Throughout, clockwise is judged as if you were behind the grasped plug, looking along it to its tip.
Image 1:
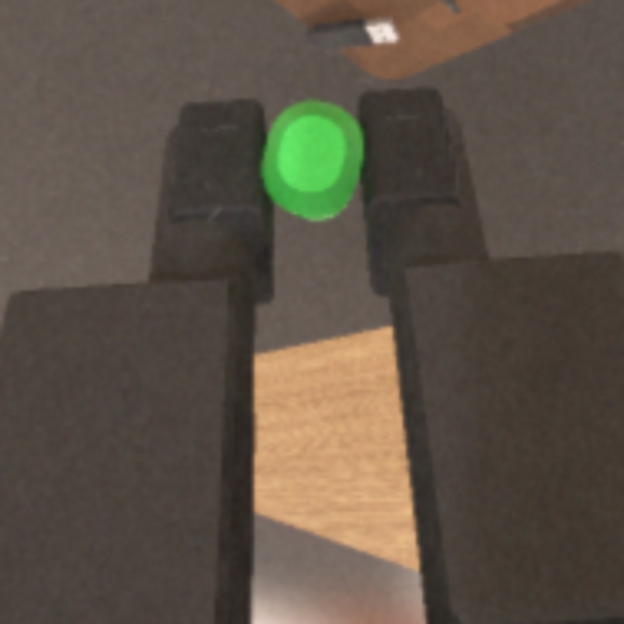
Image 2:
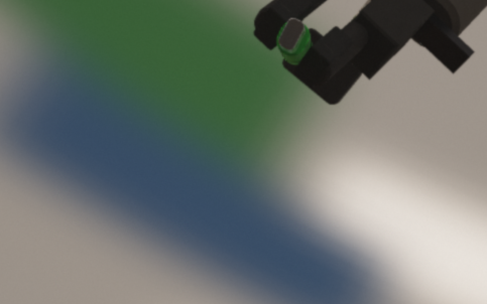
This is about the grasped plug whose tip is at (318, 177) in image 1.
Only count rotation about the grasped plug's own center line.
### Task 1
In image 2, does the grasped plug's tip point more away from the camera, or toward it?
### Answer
Toward

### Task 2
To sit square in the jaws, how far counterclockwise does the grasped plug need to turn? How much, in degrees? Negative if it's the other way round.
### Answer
+16

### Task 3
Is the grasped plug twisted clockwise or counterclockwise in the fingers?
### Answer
Clockwise
